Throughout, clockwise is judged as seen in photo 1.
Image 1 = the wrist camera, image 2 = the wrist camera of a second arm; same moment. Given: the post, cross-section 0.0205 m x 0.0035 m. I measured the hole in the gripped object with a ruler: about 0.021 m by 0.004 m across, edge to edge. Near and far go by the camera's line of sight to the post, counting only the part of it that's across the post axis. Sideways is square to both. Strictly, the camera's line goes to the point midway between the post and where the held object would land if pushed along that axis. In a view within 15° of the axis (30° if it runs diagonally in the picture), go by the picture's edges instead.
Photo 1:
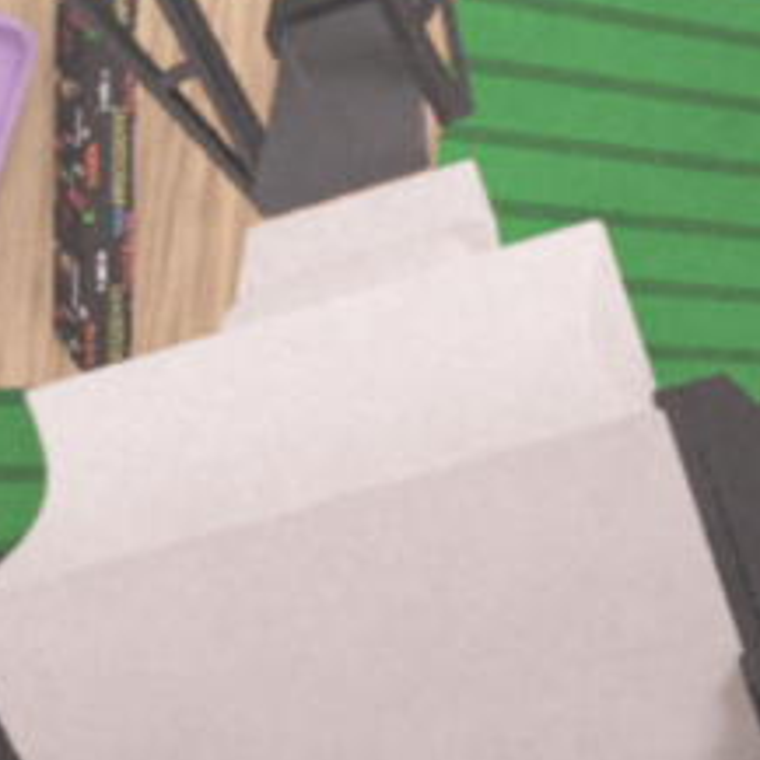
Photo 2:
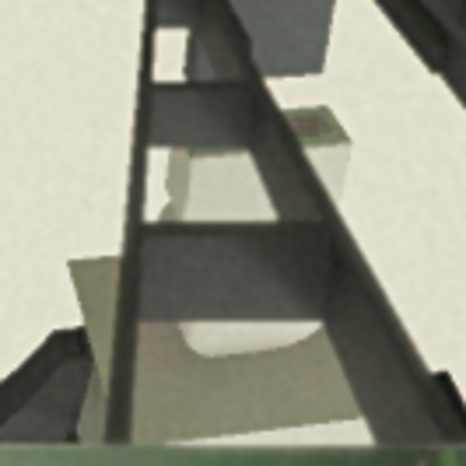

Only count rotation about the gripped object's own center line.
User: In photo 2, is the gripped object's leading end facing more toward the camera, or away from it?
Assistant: Toward
